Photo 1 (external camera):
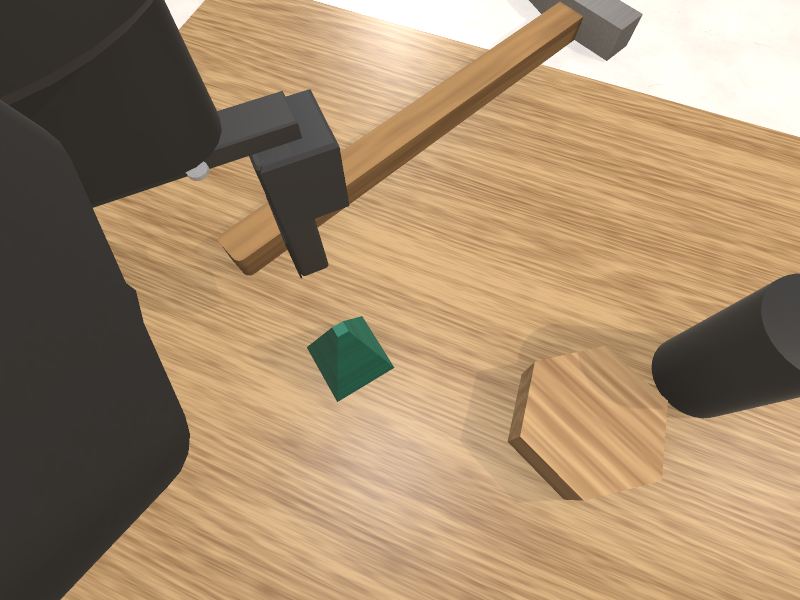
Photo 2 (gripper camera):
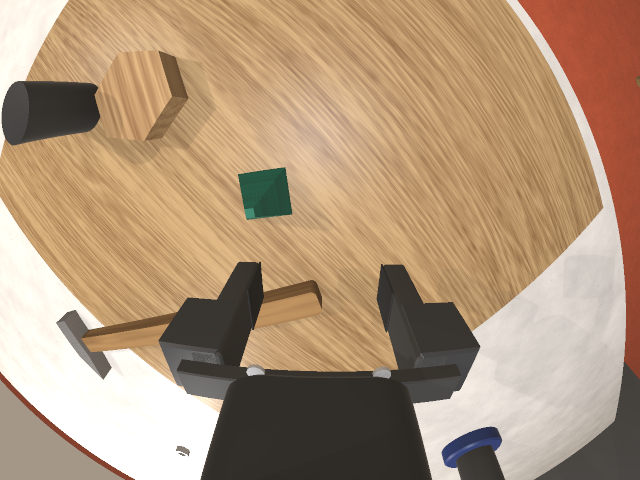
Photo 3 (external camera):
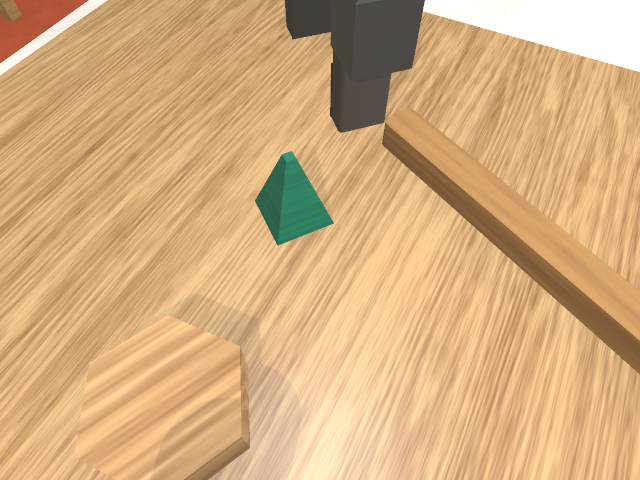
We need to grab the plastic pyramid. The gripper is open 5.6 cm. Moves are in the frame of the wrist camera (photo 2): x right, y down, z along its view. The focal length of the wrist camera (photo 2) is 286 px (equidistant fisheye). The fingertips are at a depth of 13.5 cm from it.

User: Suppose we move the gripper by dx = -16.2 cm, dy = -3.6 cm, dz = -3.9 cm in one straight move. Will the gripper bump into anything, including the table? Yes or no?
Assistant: No
